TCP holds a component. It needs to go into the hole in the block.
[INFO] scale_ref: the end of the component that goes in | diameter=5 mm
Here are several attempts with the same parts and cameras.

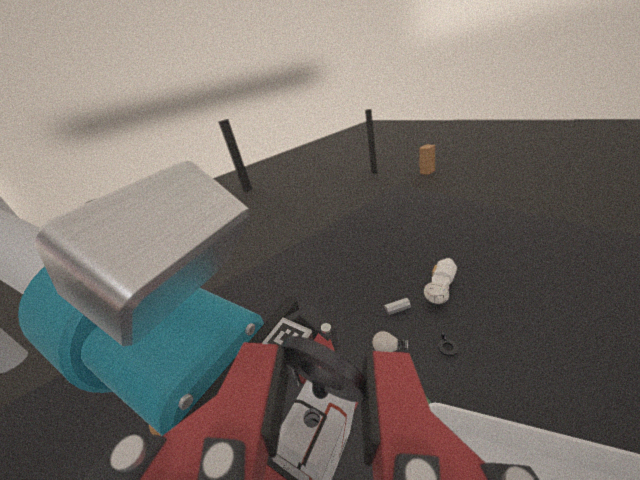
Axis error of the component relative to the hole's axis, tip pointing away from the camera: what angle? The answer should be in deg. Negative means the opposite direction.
10

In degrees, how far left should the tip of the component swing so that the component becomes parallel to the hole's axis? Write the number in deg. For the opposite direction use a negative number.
-1
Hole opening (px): (311, 418)
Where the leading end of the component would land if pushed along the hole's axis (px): (320, 411)
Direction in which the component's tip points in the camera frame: [-0.02, 0.66, 0.75]
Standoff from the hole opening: 1.5 cm

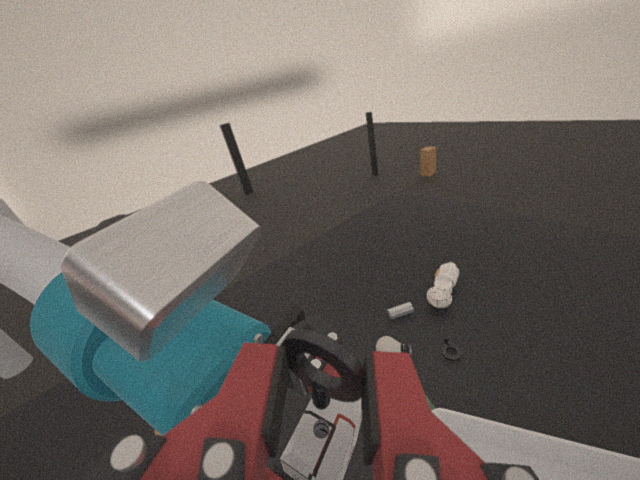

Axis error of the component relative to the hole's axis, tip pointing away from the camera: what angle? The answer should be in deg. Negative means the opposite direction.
0

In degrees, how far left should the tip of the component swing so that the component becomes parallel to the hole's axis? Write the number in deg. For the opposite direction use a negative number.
0
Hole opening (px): (321, 428)
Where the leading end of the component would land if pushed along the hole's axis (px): (321, 428)
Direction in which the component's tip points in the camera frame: [0.00, 0.79, 0.61]
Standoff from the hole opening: 2.0 cm

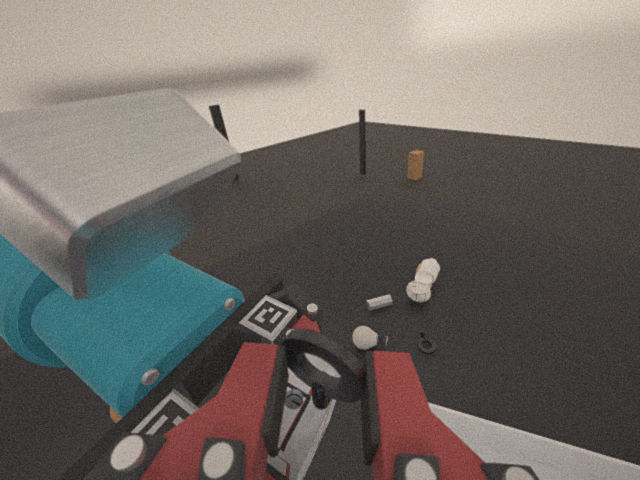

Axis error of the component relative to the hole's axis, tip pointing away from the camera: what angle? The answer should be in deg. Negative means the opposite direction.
0

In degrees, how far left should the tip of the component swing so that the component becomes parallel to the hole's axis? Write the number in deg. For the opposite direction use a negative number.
6
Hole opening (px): (293, 399)
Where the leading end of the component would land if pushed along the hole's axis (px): (320, 403)
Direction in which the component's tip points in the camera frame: [0.00, 0.79, 0.61]
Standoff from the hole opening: 0.2 cm

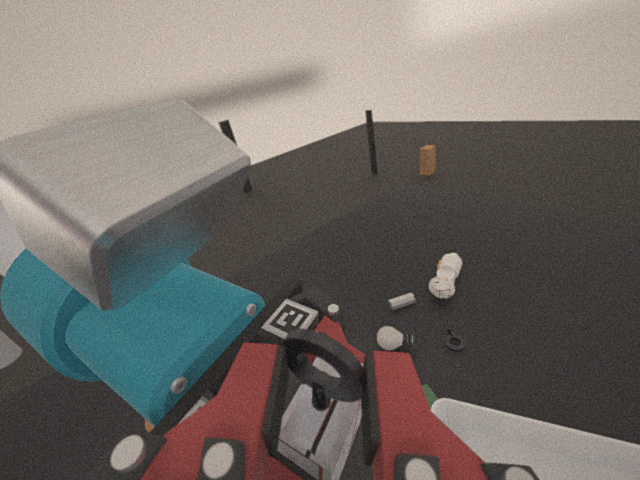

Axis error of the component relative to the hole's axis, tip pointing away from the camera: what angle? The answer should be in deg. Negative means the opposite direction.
0

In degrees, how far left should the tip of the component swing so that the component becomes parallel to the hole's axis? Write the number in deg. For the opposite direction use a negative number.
0
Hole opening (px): (321, 400)
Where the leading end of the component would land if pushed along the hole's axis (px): (321, 400)
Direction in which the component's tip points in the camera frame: [0.00, 0.79, 0.61]
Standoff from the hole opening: 0.0 cm

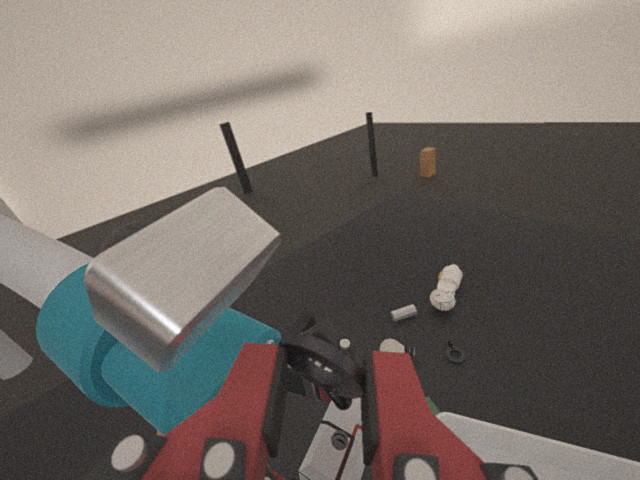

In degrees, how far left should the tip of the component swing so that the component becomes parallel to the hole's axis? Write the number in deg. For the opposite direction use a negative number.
20
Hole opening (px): (339, 440)
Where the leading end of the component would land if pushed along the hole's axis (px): (339, 431)
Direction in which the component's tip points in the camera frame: [0.34, 0.77, 0.55]
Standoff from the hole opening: 2.2 cm

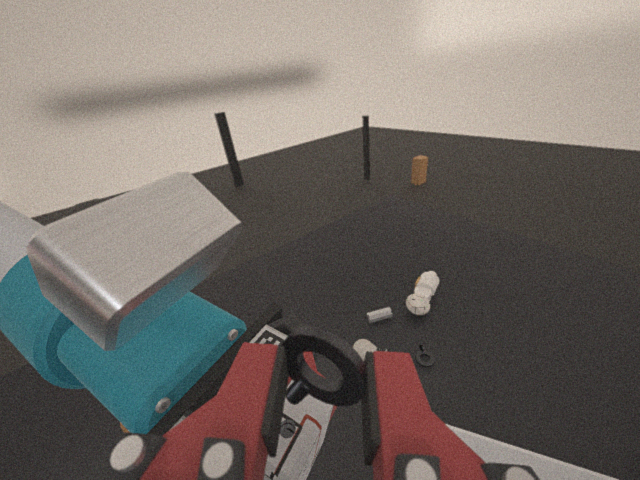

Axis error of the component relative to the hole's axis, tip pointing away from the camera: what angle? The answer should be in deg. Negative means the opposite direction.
3

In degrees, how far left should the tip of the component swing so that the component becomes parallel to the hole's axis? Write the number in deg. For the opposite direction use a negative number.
-20
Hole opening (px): (287, 428)
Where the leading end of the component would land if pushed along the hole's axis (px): (291, 426)
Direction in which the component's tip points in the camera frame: [-0.42, 0.69, 0.59]
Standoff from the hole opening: 2.2 cm
